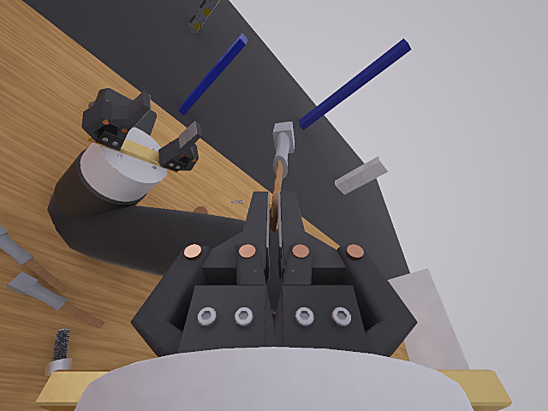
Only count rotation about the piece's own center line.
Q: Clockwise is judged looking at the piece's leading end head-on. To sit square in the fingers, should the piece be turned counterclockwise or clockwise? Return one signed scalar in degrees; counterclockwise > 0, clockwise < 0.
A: +9
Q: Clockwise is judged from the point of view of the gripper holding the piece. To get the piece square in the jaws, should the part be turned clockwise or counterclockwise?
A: clockwise
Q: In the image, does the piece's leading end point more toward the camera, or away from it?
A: away
